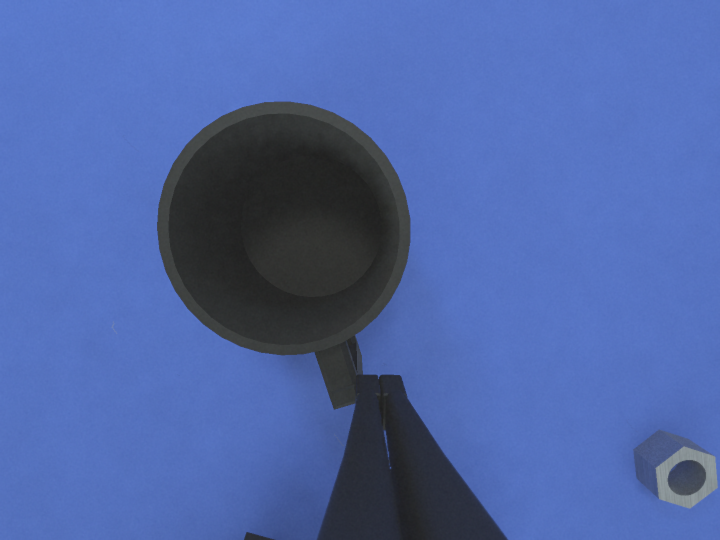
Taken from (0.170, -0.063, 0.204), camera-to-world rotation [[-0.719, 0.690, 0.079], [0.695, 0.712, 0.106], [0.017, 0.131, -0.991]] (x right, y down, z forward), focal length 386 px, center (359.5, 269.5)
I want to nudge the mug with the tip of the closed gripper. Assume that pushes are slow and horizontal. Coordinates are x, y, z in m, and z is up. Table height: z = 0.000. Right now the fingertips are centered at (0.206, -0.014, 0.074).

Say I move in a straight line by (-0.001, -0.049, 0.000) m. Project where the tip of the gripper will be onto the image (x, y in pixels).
(281, 291)

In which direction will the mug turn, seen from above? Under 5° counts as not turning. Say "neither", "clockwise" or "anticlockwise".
clockwise
